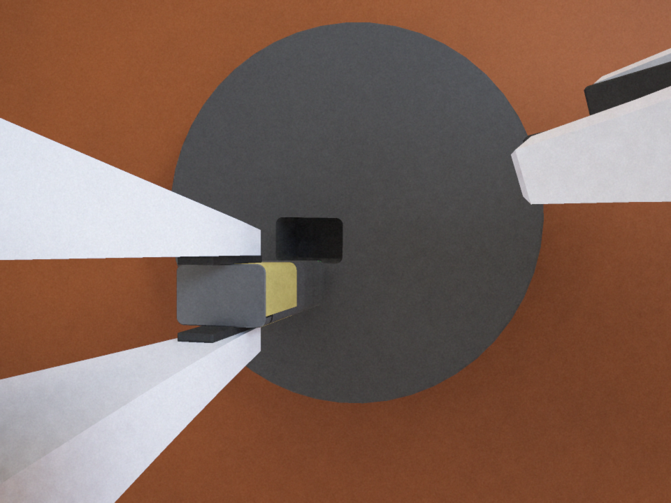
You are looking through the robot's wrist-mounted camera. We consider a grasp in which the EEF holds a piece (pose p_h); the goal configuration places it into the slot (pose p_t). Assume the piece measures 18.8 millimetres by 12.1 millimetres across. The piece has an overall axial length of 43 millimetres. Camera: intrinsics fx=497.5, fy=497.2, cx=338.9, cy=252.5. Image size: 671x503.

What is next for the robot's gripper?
Swing the piece's rear end 4° down in the image, pivoting on its tip. Move the piece 10 mm up in the image and 7 mm closer to the camera. Then guide it straight in.
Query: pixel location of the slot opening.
(308, 240)
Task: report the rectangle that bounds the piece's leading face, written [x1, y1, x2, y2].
[259, 260, 324, 305]
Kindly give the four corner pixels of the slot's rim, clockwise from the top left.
(275, 217), (343, 218), (342, 264), (275, 261)
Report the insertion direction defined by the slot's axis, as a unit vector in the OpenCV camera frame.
[0.21, -0.06, 0.98]
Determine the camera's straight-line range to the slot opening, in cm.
13.9 cm
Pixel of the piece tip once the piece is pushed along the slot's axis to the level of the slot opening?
(295, 280)
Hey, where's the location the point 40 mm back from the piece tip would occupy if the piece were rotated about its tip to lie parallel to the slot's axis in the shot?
(230, 306)
